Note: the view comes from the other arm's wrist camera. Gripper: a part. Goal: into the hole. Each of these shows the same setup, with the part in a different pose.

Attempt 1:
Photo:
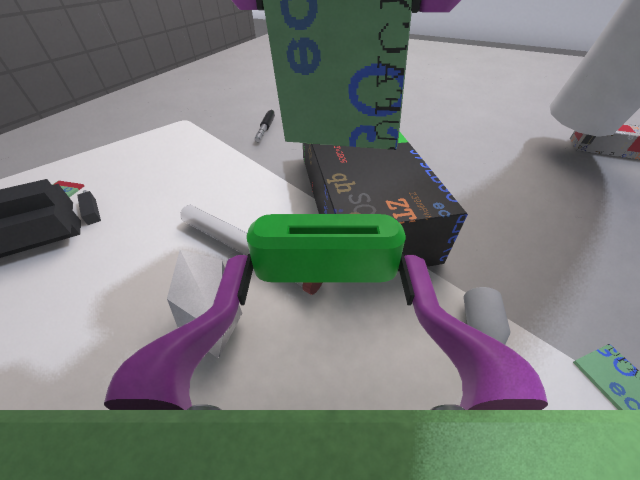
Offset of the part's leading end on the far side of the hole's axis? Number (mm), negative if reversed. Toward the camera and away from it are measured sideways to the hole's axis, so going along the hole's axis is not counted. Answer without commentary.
-3.1

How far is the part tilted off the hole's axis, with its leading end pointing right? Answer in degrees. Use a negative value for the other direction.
4

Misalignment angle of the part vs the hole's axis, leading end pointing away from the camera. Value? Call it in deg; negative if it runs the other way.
0

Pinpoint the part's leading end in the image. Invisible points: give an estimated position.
(339, 143)

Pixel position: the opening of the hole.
(333, 229)

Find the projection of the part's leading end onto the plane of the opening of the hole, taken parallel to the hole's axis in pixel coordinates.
(336, 236)

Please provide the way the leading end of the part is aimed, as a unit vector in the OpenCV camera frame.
[0.06, 0.76, 0.65]

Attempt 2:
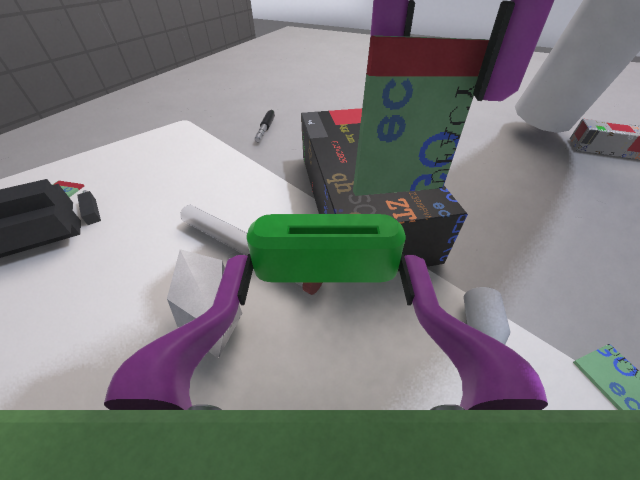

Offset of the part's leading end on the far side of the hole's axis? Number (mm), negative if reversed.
4.2

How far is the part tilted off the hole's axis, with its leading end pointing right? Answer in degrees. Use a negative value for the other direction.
-2

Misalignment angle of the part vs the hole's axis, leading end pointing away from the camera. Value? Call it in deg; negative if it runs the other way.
-3

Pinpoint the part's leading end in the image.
(398, 190)

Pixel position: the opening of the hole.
(333, 229)

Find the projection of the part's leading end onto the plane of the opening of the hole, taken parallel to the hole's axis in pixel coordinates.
(391, 226)

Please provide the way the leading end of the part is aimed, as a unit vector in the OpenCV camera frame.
[-0.04, 0.78, 0.63]

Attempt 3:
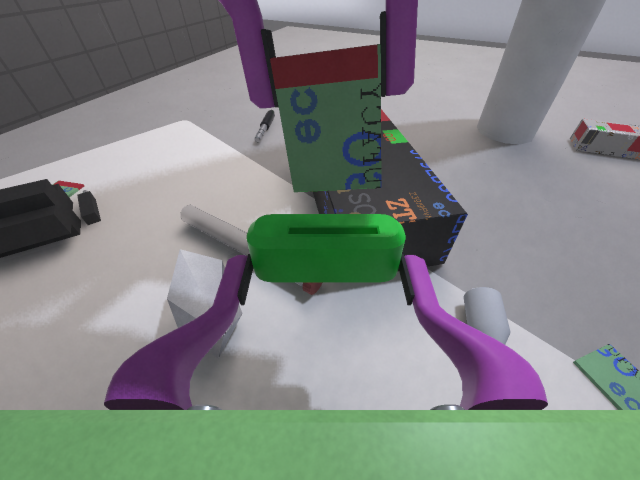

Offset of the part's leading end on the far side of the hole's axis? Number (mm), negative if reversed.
6.9

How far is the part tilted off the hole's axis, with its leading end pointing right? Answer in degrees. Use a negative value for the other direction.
6

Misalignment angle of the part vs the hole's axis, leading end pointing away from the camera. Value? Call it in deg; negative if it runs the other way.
-9

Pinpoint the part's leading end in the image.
(336, 189)

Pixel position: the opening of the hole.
(333, 229)

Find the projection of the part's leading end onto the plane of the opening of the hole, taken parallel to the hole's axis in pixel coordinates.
(336, 214)

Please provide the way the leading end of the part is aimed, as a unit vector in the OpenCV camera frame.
[0.11, 0.84, 0.53]
